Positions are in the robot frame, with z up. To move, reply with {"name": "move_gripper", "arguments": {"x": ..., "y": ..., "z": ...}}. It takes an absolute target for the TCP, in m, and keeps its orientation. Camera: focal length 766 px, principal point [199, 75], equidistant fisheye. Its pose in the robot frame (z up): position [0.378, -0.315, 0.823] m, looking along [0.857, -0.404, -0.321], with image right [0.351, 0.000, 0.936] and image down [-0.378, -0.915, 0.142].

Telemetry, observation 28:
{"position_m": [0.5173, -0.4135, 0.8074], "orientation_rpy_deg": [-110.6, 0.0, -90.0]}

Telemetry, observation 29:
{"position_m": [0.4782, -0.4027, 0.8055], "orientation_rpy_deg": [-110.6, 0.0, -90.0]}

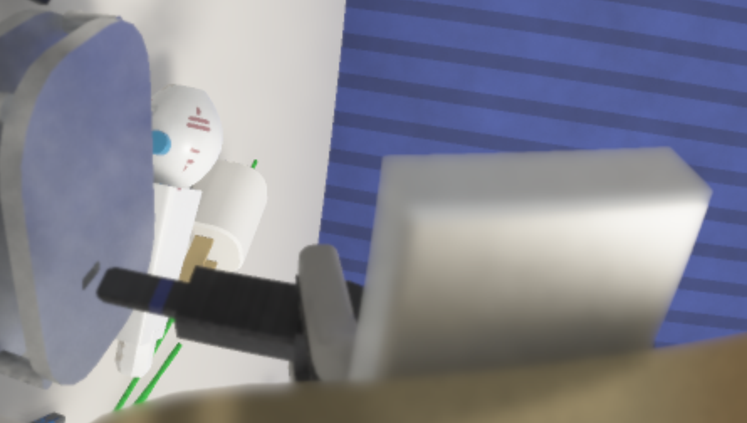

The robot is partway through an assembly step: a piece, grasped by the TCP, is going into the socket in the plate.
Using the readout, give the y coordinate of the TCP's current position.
-0.4027 m
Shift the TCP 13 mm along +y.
{"name": "move_gripper", "arguments": {"x": 0.4782, "y": -0.3897, "z": 0.8055}}
